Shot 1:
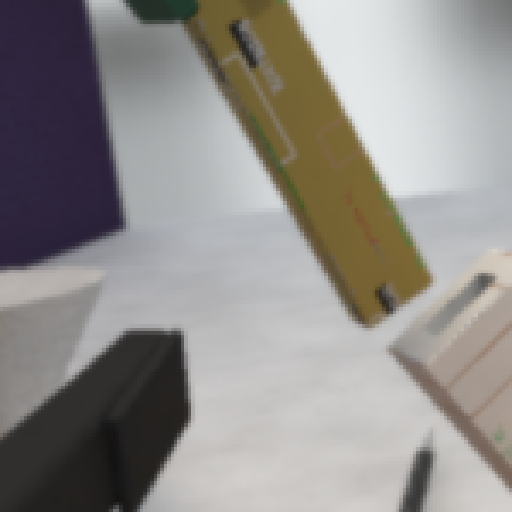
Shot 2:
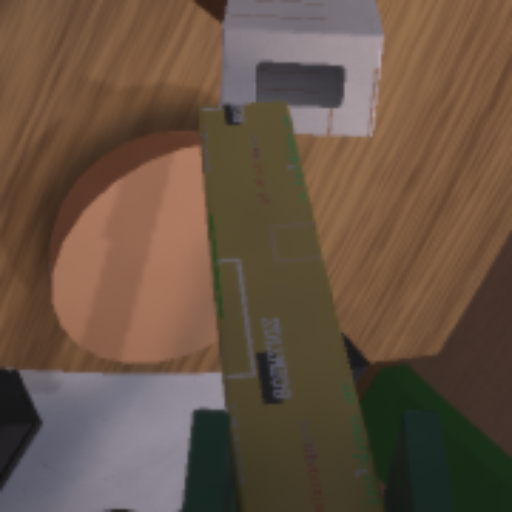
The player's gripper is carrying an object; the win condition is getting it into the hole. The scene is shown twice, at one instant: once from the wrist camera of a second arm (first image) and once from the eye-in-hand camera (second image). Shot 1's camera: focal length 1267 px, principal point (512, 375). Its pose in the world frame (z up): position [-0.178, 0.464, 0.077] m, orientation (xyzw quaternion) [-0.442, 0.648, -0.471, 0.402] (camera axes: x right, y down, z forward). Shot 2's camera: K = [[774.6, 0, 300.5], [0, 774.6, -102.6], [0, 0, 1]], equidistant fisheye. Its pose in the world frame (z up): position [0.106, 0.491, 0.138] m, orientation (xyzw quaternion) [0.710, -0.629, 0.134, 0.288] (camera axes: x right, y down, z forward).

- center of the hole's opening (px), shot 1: (458, 303)
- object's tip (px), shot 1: (393, 301)
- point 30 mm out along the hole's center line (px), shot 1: (357, 180)
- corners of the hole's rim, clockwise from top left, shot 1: (419, 330), (480, 272), (499, 276), (436, 336)
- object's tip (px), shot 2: (243, 120)
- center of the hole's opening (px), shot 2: (299, 85)
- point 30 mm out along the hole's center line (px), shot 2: (300, 180)
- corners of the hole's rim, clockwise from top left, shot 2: (256, 60), (346, 65), (342, 108), (254, 104)
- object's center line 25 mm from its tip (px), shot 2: (260, 228)
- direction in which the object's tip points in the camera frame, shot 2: [-0.15, -0.41, 0.90]
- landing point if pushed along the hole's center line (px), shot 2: (246, 92)
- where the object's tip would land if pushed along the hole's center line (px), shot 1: (426, 340)

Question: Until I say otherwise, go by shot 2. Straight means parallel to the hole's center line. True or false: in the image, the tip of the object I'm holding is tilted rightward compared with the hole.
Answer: False

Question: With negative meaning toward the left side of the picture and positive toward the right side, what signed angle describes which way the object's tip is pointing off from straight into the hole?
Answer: -9°

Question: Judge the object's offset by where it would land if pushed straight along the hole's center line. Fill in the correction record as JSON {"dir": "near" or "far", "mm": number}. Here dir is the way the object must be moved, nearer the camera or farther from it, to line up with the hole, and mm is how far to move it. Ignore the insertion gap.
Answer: {"dir": "near", "mm": 2}

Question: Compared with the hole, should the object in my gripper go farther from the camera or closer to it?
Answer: It should go closer to the camera.

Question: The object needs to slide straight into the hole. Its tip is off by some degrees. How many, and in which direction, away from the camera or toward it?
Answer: 10 degrees, toward the camera.

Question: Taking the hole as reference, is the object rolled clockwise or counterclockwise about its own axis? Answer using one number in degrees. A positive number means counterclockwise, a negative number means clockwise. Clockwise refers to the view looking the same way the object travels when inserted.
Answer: 2
